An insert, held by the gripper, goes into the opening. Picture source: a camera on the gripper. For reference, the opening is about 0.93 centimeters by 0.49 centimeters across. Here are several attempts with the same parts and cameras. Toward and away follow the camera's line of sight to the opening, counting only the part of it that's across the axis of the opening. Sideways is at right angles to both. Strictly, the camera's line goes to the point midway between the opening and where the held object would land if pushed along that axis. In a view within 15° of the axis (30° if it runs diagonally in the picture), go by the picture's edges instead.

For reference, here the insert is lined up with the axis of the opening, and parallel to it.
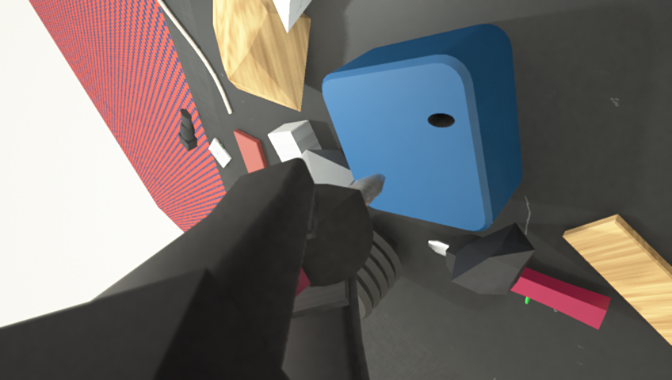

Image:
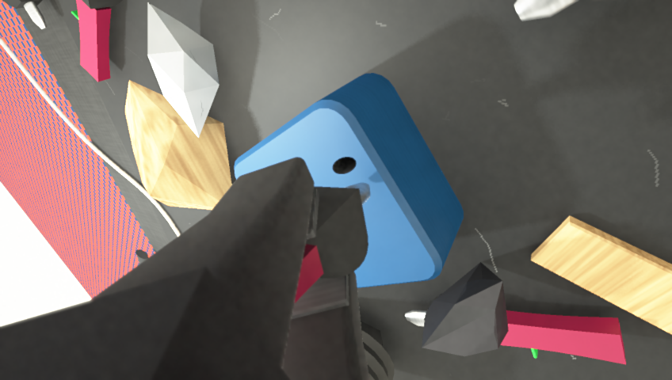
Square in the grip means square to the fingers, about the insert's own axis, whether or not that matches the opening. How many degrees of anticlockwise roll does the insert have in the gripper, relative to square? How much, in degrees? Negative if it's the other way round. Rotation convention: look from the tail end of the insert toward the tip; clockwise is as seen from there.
-5
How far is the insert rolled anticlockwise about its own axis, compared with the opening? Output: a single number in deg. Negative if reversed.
-23
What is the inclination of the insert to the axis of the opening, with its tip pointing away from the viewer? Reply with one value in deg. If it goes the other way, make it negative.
5
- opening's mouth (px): (344,165)

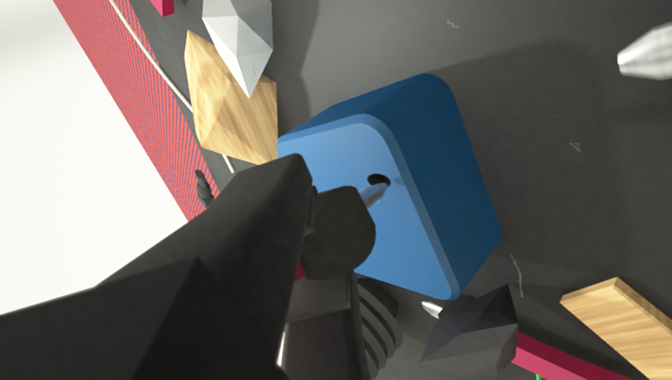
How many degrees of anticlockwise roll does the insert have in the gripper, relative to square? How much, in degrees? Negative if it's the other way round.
18
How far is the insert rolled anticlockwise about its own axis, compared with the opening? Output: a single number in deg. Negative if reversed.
8
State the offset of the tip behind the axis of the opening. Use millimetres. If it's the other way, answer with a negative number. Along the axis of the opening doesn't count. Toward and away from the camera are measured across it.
-3.7
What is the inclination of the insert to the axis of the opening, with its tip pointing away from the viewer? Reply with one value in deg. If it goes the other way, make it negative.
5
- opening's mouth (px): (378,181)

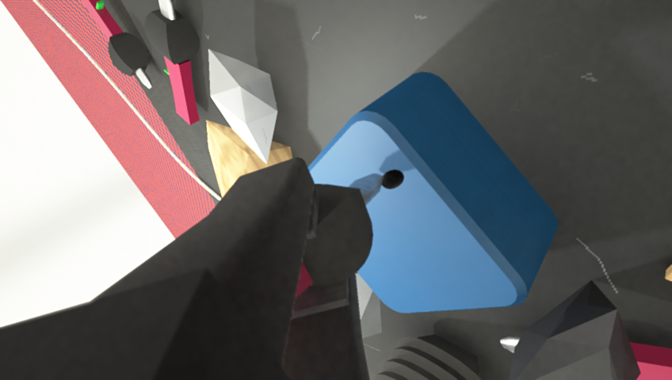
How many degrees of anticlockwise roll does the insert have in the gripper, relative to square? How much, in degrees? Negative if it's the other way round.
0
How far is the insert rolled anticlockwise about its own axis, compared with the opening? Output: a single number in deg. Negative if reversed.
-32
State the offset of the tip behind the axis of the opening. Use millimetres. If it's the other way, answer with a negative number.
1.5
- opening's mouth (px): (391,179)
